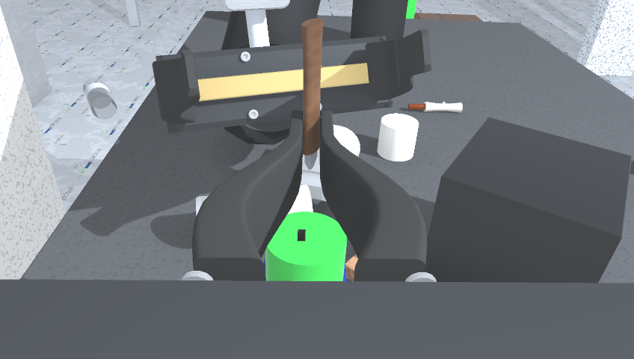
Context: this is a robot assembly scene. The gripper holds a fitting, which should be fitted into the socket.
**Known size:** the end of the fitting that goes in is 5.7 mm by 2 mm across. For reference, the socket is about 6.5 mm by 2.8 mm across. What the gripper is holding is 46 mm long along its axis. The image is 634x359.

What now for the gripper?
Turn the fitting 22.0 degrees counterclockwise, as seen from its top. Shift the fitting 2.4 mm left and 1.6 mm closer to the camera. Then slide it straight in.

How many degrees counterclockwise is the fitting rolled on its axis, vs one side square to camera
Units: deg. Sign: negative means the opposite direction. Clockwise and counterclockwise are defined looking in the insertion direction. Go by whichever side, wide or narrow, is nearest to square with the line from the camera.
-22.0

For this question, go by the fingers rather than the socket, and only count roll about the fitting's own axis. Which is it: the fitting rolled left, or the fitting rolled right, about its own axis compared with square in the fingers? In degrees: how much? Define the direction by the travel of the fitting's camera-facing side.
22.0 degrees left

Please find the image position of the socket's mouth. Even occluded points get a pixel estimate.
(301, 235)

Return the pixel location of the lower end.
(311, 168)

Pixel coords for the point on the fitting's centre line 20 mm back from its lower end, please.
(311, 111)

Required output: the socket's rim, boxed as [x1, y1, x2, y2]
[297, 229, 305, 241]

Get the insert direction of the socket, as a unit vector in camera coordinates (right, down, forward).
[-0.05, 0.84, 0.55]

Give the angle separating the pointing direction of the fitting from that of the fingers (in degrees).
90.0

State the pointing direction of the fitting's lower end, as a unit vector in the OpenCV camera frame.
[-0.02, 0.85, 0.53]

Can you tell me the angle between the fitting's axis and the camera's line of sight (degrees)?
58.9

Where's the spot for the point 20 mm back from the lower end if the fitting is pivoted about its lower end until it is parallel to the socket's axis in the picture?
(313, 111)

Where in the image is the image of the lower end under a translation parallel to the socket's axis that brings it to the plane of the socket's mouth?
(308, 232)

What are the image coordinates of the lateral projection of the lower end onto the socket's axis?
(303, 170)
